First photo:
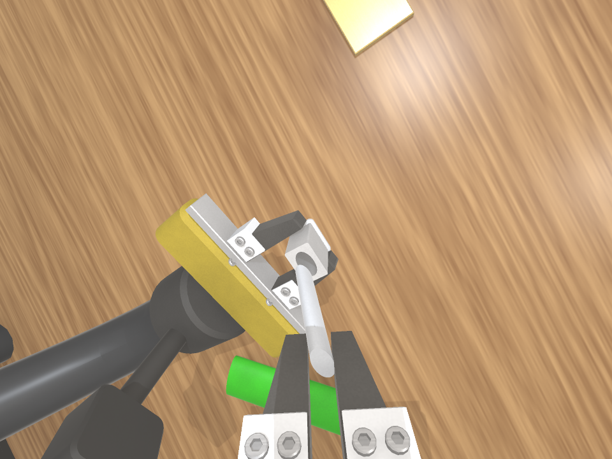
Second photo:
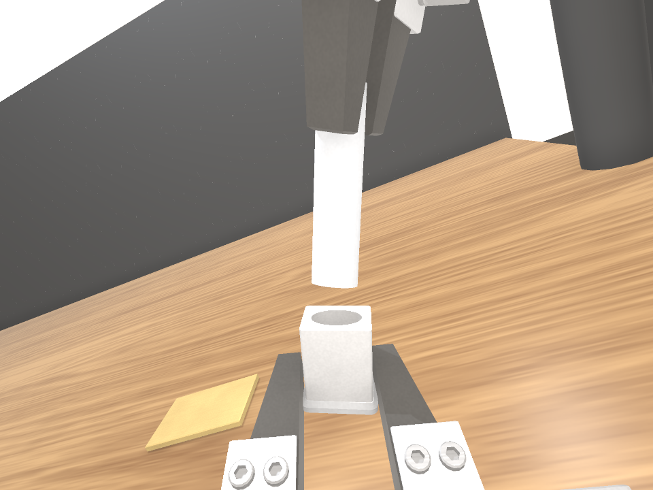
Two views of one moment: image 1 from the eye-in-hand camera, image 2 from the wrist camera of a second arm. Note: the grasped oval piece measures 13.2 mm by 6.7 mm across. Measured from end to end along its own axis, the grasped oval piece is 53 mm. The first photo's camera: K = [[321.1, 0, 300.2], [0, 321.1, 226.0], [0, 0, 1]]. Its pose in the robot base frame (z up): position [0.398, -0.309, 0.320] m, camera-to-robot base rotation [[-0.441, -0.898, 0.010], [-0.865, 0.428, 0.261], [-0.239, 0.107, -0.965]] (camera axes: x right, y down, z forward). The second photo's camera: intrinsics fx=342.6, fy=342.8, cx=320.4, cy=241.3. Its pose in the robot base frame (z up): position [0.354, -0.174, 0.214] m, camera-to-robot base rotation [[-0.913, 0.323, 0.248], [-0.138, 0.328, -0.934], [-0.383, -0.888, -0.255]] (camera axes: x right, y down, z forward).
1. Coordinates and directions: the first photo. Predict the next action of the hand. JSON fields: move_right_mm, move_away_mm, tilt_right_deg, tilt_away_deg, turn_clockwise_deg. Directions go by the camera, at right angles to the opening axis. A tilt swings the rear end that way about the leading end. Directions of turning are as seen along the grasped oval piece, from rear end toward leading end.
{"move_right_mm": 0.3, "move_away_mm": -0.2, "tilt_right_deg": -10, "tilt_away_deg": 3, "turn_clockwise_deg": -6}
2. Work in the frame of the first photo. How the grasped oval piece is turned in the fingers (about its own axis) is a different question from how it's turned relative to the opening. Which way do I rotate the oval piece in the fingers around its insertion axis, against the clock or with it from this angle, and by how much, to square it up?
With the clock, 21°
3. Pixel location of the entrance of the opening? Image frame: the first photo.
(306, 264)
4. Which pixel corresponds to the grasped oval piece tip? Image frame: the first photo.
(304, 276)
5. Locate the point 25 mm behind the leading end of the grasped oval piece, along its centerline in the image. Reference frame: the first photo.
(311, 308)
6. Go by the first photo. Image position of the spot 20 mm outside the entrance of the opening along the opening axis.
(303, 286)
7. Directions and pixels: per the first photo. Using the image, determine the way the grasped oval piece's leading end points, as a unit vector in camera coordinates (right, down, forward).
[-0.10, -0.37, 0.92]
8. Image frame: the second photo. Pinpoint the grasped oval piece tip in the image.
(334, 284)
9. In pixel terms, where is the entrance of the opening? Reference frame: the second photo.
(336, 317)
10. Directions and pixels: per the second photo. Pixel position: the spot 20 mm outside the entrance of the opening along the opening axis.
(332, 253)
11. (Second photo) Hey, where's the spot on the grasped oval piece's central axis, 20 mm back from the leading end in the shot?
(336, 213)
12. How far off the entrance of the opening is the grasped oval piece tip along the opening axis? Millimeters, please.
11 mm
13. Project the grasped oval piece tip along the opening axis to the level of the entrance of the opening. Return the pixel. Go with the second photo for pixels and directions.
(336, 317)
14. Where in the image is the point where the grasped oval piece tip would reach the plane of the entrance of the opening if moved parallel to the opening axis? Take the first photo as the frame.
(305, 264)
